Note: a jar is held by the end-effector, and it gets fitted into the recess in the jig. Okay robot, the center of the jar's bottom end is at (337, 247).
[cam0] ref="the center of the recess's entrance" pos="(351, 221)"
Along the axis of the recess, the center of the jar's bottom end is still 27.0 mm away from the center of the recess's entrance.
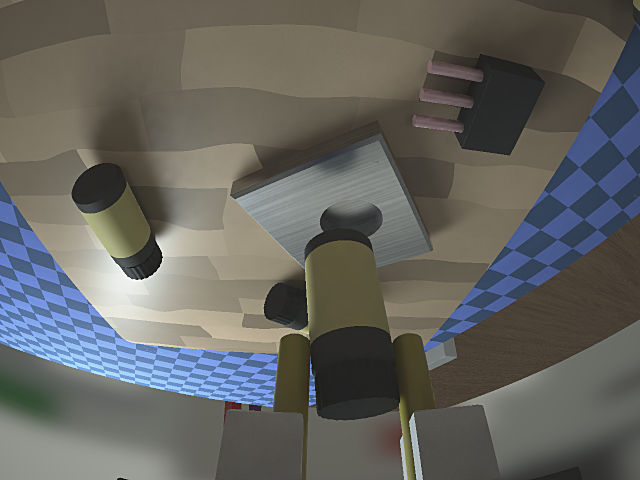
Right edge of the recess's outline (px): (383, 219)
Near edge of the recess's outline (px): (350, 199)
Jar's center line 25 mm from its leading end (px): (345, 300)
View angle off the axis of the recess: 50.0°
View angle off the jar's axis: 50.1°
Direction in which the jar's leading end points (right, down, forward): [-0.07, -0.75, 0.66]
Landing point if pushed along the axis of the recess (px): (334, 199)

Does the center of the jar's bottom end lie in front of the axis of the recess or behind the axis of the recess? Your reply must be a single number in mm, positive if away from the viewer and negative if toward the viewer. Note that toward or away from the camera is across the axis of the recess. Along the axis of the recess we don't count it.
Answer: -17

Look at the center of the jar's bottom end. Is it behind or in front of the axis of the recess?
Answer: In front

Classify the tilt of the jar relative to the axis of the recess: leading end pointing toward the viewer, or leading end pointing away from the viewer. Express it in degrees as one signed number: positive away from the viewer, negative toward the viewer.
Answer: +3.8

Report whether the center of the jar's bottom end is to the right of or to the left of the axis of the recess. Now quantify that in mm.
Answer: 7 mm left

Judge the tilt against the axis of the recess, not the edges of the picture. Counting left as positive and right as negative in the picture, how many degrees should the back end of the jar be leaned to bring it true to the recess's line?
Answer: 3.5°
